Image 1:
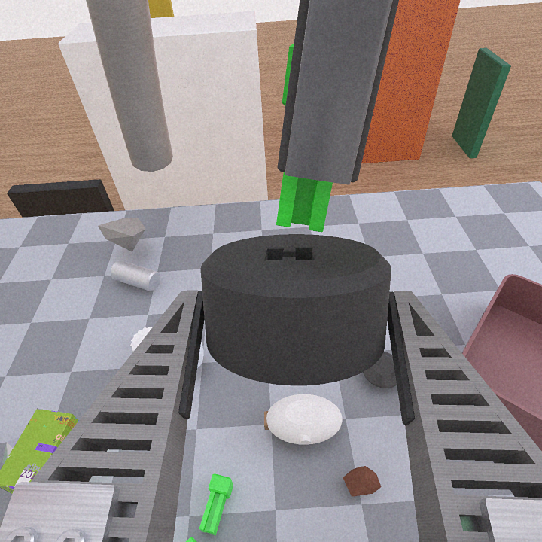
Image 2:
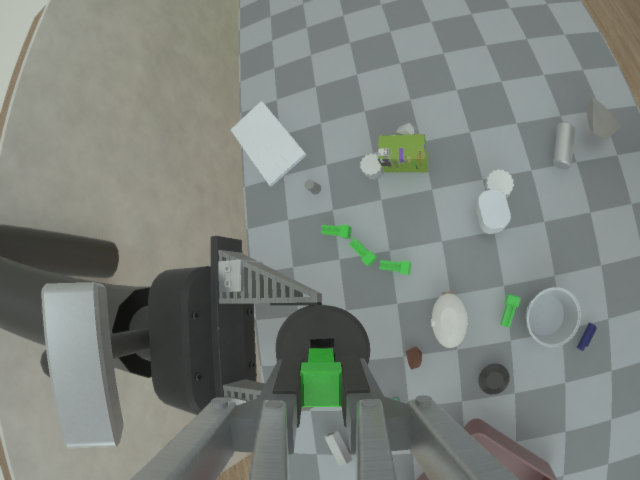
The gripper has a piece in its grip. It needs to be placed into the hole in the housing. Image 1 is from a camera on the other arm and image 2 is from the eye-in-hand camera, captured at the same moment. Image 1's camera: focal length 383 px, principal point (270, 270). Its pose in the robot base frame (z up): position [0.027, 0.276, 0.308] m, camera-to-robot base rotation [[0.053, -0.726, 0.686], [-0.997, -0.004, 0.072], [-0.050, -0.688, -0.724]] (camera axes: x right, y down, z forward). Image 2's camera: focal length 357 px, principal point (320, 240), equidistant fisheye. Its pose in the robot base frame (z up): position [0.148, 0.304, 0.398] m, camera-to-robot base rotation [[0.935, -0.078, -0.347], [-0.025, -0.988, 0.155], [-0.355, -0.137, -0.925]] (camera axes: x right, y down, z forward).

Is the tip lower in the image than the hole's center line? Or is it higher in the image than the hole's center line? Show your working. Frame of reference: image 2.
Tip at (321, 359), hole at (322, 350)
Gap along the axis ≈ 7.9 mm
Pushed straight in, it lands at (318, 356)
Its miss has a component of 5.3 px toward the bottom of the picture
Scale that way ≈ 2.16 px/mm
Offset = 5.3 / 2.16 = 2.5 mm
So: lower

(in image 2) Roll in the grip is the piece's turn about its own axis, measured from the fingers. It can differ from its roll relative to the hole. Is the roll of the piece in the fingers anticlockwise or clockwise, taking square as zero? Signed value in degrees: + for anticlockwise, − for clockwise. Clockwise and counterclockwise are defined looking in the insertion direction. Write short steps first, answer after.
Across its tip, its midline runs from (309, 359) to (332, 359)
Square in the fingers, that would run from (309, 359) to (332, 359)
So it's rolled about 0°
So: 0

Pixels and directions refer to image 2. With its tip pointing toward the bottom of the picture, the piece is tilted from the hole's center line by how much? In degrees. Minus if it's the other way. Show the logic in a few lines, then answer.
Tip at (321, 359)
30 mm back along its center line: (321, 386)
If it were straight, that would be at (332, 373)
The difference has a component of 13.1 px toward the bottom of the picture
At about 2.73 px/mm, that's 13.1 / 2.73 = 4.8 mm
Its tail end leans asin(4.8 / 30) = 9° that way, so its tip points toward the top of the picture
So: -9

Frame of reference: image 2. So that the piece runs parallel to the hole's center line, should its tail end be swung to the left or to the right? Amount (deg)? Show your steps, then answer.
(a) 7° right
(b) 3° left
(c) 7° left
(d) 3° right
Tip at (321, 359)
30 mm back along its center line: (321, 386)
If it were straight, that would be at (332, 373)
The difference has a component of 11.0 px to the left
At about 2.85 px/mm, that's 11.0 / 2.85 = 3.9 mm
Its tail end leans asin(3.9 / 30) = 7° that way, so its tip points to the right
So: a
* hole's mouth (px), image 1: (289, 253)
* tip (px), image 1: (299, 221)
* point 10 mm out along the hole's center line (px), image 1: (289, 210)
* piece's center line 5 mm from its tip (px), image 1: (303, 199)
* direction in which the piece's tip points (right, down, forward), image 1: [-0.13, 0.89, 0.44]
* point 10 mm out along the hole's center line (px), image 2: (326, 354)
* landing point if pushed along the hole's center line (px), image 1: (299, 255)

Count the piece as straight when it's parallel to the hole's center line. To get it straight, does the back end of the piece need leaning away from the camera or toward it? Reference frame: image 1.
Away from the camera

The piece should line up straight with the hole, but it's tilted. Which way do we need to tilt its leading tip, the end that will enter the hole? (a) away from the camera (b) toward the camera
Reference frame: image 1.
b

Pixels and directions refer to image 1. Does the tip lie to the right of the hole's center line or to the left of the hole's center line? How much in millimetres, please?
right, 2.4 mm

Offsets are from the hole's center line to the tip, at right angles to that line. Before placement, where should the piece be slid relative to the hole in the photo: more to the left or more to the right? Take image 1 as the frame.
It should be slid more to the left.
